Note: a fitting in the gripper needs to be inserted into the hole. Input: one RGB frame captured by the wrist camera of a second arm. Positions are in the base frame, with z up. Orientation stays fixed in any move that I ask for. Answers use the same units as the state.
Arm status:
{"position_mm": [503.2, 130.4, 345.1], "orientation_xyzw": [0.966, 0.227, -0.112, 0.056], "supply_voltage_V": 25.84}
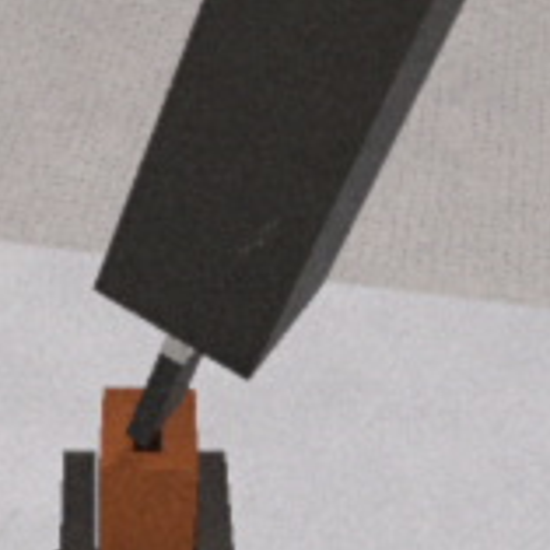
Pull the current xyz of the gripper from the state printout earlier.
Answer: [503.2, 130.4, 345.1]
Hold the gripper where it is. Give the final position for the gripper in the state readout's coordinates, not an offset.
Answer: [503.2, 130.4, 345.1]
